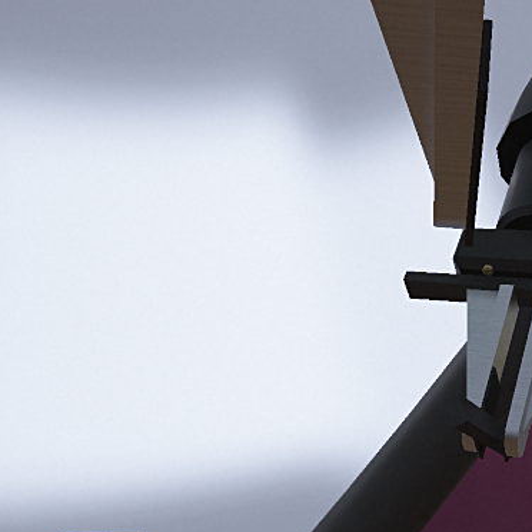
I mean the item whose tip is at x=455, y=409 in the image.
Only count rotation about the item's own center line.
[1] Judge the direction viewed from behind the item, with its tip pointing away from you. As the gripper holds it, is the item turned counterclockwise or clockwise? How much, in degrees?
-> Clockwise, 29°
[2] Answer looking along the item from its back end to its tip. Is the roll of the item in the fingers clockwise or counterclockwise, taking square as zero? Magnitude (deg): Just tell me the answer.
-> Clockwise, 29°
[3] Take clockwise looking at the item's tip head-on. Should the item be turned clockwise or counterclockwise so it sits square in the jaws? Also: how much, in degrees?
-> Clockwise, 29°
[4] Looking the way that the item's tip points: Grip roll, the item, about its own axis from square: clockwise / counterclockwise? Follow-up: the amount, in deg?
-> Clockwise, 29°
